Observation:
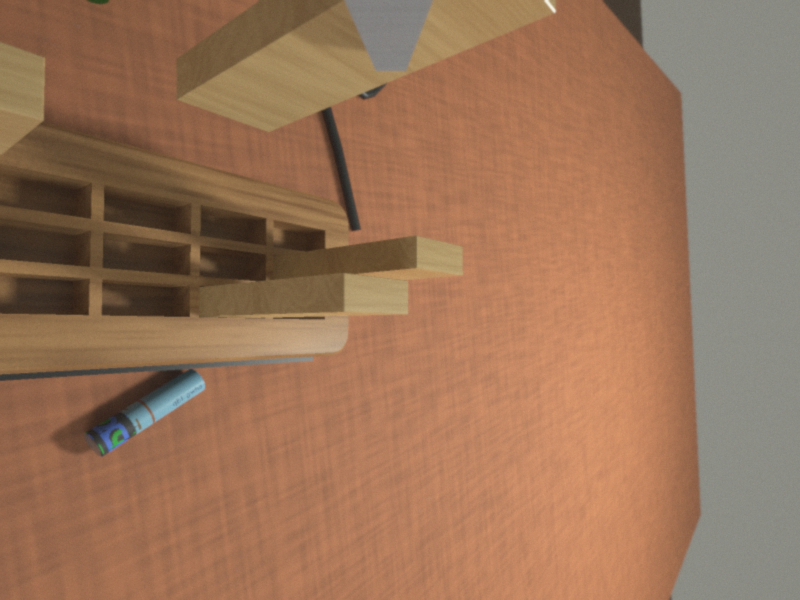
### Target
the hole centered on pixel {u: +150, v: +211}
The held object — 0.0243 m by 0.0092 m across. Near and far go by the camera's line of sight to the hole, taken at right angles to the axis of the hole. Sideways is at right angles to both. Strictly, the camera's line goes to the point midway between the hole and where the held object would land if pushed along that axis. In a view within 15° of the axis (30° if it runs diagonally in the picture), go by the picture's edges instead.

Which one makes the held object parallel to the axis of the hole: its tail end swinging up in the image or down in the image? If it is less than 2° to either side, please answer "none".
none
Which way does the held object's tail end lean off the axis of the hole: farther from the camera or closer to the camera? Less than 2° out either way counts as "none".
none
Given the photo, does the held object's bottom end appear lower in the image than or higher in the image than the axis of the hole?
Higher
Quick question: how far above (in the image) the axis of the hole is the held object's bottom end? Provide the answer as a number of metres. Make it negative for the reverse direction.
0.0180
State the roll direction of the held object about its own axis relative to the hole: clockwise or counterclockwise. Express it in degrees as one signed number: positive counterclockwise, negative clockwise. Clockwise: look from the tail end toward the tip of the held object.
1
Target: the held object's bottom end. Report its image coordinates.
(225, 98)
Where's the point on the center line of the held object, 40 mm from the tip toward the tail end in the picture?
(343, 35)
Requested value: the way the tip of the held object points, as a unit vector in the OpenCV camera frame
[-0.78, 0.03, 0.63]
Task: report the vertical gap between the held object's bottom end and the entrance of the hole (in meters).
0.0416 m
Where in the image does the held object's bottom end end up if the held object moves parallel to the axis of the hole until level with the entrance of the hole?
(147, 139)
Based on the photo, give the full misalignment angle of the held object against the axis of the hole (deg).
0°
